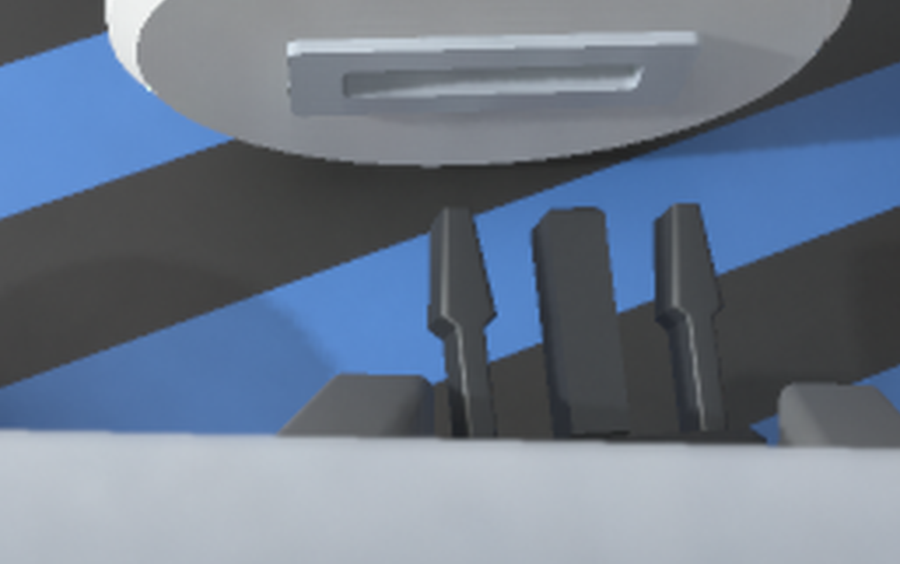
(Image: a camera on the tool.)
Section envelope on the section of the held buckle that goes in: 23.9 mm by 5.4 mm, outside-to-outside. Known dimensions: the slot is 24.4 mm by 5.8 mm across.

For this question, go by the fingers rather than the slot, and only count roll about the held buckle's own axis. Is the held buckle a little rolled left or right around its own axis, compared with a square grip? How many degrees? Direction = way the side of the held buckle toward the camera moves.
17° right
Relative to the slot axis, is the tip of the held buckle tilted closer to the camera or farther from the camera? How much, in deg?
1° closer
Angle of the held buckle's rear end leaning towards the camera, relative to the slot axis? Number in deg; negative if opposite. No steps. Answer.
-1
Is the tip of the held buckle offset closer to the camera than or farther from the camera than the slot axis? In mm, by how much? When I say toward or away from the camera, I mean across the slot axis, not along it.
0.6 mm farther
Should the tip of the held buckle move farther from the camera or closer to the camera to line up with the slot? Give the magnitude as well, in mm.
0.6 mm closer
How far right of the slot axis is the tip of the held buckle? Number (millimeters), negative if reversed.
+4.9
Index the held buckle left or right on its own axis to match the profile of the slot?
left
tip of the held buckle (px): (566, 215)
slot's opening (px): (493, 81)
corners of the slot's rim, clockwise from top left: (342, 72), (646, 63), (634, 89), (341, 98)
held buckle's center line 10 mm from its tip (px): (580, 335)
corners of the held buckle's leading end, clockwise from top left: (443, 208), (701, 203), (678, 221), (428, 228)
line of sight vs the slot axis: 69°
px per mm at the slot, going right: 12.3
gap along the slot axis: 11.6 mm
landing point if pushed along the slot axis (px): (553, 79)
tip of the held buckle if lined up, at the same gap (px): (505, 218)
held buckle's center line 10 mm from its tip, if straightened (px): (576, 335)
